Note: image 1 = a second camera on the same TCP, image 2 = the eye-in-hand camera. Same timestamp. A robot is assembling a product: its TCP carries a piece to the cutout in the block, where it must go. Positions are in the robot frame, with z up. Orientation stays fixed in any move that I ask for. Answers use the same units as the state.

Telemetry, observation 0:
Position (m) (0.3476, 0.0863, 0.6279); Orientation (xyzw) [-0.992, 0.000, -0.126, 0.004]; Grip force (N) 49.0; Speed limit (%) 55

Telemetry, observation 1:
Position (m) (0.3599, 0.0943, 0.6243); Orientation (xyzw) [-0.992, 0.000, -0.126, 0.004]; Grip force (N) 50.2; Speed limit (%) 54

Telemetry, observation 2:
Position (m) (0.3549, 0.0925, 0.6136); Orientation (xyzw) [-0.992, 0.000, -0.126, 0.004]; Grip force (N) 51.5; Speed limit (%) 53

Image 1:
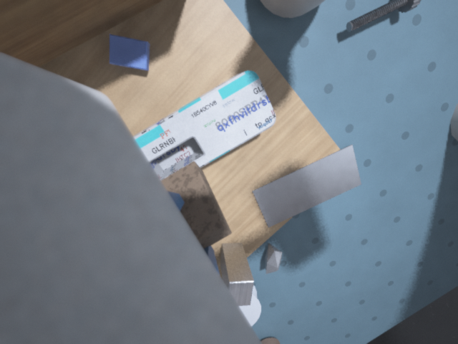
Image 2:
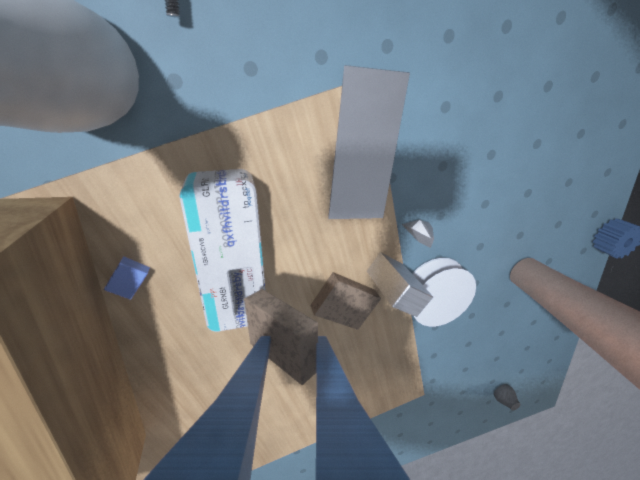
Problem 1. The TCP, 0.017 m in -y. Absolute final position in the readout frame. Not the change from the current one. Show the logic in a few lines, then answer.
Now at (0.3549, 0.0925, 0.6136)
Move by (0.0000, -0.0170, 0.0000)
x: 0.3549 + 0.0000 = 0.3549
y: 0.0925 - 0.0170 = 0.0755
z: 0.6136 + 0.0000 = 0.6136
Answer: (0.3549, 0.0755, 0.6136)
